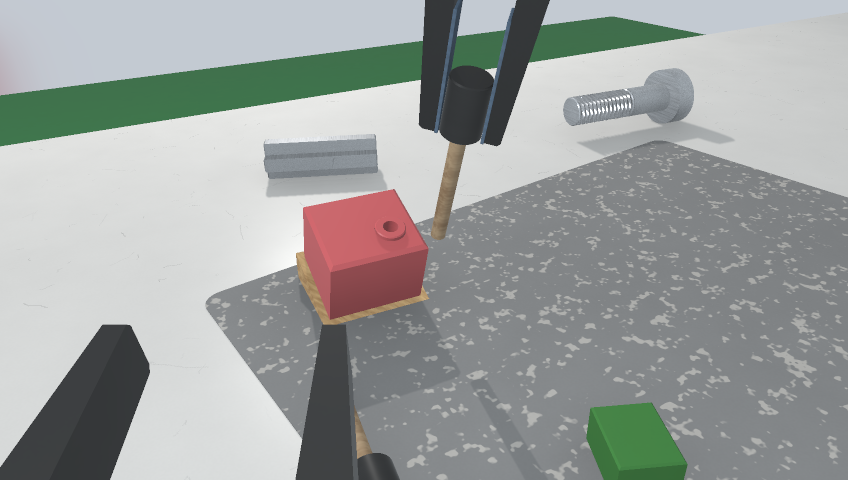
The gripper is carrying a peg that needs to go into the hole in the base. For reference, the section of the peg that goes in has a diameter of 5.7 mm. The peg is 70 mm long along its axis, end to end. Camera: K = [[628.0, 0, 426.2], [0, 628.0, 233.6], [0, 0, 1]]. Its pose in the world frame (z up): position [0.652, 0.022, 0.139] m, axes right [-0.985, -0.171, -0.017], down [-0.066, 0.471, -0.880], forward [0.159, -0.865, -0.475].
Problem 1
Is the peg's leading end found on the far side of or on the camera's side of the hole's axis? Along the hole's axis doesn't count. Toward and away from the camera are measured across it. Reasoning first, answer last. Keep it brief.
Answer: Tip at (437, 234), hole at (390, 226)
Gap along the axis ≈ 1.2 mm
Pushed straight in, it lands at (437, 236)
Its miss has a component of 3.2 px towards the camera
Scale that way ≈ 1.81 px/mm
Offset = 3.2 / 1.81 = 1.8 mm
Answer: Camera's side
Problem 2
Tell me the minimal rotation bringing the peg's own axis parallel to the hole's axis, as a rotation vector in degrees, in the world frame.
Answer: [-1, 1, 0]
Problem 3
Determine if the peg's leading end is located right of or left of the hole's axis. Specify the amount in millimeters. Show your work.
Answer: Tip at (437, 234), hole at (390, 226)
Gap along the axis ≈ 1.2 mm
Pushed straight in, it lands at (437, 236)
Its miss has a component of 47.9 px right
Scale that way ≈ 2.56 px/mm
Offset = 47.9 / 2.56 = 18.7 mm
Answer: 18.7 mm right
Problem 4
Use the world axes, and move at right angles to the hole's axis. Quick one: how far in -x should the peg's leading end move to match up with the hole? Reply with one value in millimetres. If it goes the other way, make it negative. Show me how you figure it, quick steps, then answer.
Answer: Move right ≈ -18.7 mm, along [-0.98, -0.12, -0.16]
Move away from the camera ≈ 1.8 mm, along [0.07, -0.96, 0.28]
x: -18.7 × -0.98 + 1.8 × 0.07 = 18.5 mm
Answer: -18.5
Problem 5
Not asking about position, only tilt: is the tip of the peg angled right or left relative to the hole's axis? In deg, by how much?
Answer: 1° left
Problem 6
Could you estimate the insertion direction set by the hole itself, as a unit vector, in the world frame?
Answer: [0.18, -0.27, -0.95]
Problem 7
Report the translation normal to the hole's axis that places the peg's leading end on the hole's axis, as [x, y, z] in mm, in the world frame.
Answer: [18.5, 0.5, 3.4]
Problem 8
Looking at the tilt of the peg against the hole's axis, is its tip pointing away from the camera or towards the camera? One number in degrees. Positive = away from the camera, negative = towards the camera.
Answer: -1
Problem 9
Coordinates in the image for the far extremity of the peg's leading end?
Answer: (438, 229)
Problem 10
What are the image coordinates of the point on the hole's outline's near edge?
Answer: (389, 231)
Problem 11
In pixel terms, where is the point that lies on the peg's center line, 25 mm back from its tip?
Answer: (448, 186)
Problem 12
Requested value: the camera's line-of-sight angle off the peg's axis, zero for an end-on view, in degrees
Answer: 46
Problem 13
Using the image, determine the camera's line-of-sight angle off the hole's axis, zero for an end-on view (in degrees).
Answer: 45
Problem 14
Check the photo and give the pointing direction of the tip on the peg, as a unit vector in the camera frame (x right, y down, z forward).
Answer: [-0.14, 0.70, 0.70]
